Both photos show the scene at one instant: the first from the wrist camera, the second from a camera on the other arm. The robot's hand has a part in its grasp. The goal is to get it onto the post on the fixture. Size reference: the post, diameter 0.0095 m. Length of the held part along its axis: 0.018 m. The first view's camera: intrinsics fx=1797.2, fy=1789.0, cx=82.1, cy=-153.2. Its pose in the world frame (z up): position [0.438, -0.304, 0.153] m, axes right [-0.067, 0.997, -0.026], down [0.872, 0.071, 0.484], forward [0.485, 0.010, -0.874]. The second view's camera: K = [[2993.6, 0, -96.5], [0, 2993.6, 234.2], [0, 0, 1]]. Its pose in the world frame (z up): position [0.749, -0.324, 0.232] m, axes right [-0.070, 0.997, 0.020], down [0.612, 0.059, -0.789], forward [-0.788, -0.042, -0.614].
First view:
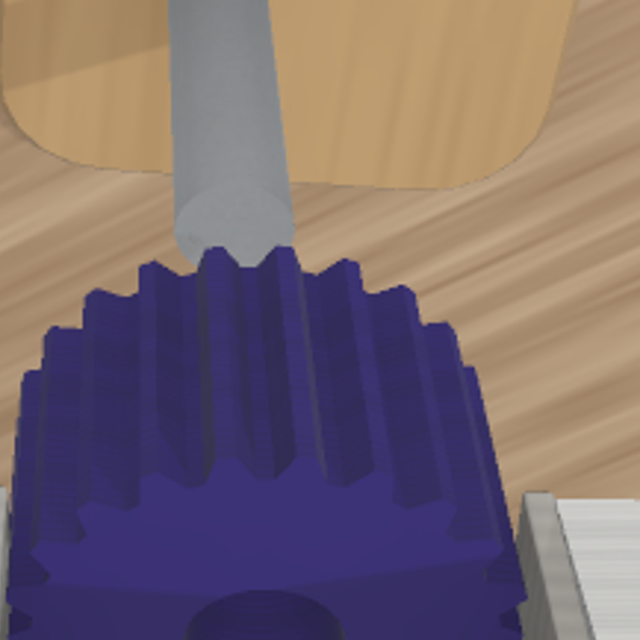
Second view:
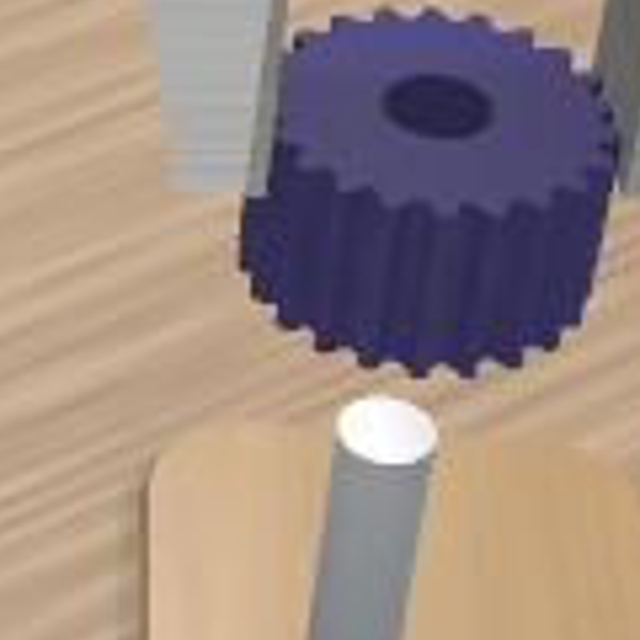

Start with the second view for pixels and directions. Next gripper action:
It's lined up and straight, so guide it straight on.
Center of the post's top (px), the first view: (234, 231)
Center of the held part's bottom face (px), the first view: (248, 422)
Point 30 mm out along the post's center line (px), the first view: (256, 542)
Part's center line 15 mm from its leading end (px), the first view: (261, 605)
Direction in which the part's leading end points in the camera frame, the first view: [0.03, -0.48, 0.88]
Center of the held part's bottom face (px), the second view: (412, 265)
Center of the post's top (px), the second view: (387, 430)
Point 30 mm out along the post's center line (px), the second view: (427, 178)
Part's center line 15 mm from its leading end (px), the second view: (433, 132)
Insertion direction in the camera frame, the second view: [-0.02, 0.79, 0.61]
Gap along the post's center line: 20 mm
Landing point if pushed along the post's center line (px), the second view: (386, 429)
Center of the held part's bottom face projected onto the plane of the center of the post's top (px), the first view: (234, 229)
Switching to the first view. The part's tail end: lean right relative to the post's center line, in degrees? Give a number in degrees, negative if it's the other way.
0
